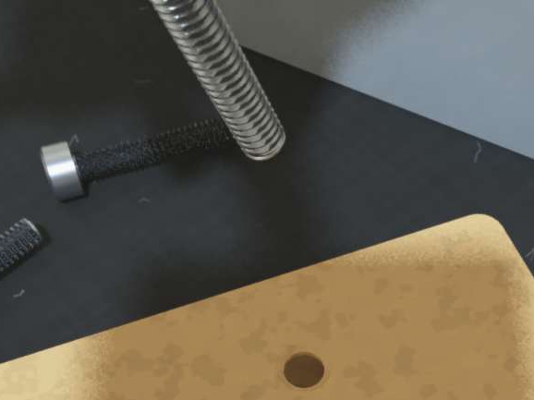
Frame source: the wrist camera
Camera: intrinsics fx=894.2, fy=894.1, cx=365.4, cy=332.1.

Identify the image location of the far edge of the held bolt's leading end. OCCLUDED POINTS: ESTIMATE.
(263, 124)
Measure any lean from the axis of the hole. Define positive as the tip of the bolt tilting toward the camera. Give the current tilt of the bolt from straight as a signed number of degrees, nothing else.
-4
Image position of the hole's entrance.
(303, 366)
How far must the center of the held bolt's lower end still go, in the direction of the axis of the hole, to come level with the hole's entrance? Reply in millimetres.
36.2 mm
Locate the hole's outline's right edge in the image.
(324, 365)
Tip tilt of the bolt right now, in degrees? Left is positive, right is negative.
-17°
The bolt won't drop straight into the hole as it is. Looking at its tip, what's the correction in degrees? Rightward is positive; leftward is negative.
-17°
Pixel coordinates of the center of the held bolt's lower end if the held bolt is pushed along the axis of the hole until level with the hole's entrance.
(275, 296)
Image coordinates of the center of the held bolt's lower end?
(264, 142)
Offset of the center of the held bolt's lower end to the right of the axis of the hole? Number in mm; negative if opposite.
-3.9
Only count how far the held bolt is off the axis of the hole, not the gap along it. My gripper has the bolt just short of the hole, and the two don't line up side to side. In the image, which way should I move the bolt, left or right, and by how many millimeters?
Right, 3.9 mm
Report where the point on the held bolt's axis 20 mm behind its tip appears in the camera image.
(200, 30)
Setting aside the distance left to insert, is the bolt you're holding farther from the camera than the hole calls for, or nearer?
Farther
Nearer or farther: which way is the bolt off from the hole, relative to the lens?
Farther
